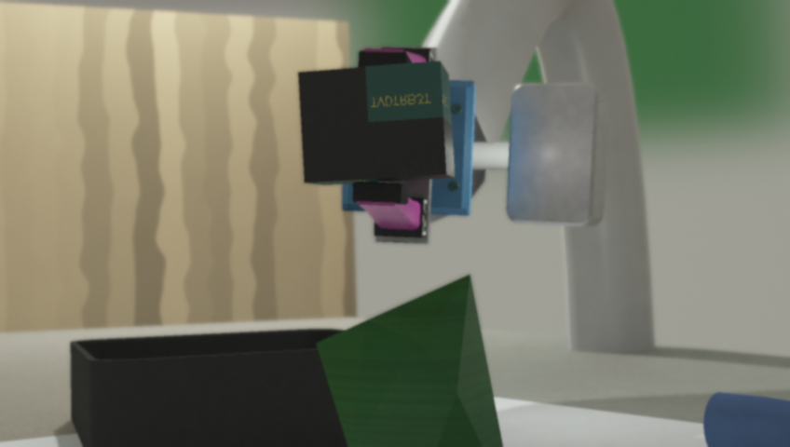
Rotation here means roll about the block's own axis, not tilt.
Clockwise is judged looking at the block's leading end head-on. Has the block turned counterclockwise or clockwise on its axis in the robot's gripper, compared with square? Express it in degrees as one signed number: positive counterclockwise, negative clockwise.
6
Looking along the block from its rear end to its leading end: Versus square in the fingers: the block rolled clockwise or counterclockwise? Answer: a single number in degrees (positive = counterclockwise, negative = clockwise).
-6
